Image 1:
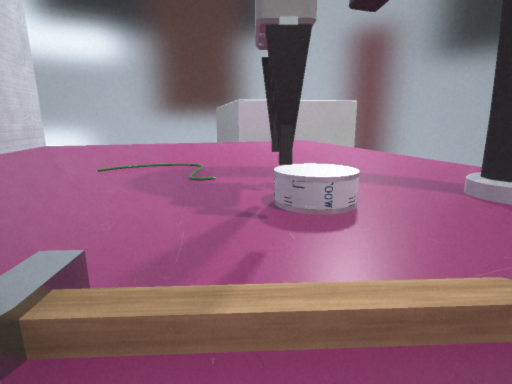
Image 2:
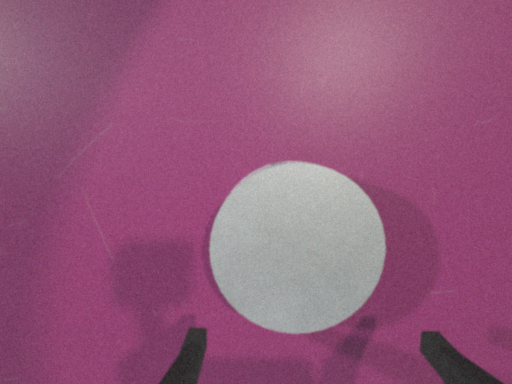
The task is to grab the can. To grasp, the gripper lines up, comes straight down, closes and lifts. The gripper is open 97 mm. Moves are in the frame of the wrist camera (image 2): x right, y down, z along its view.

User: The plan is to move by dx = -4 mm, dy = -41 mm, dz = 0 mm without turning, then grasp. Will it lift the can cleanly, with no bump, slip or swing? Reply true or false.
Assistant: false

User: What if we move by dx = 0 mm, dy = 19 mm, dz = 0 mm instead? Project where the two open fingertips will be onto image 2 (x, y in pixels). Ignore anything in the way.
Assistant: [207, 380] and [419, 383]

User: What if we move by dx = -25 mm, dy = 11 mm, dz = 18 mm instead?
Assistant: [163, 344] and [353, 346]

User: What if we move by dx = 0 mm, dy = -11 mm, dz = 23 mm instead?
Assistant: [213, 298] and [398, 300]

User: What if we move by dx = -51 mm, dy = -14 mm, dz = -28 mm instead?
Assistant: [57, 335] and [319, 339]
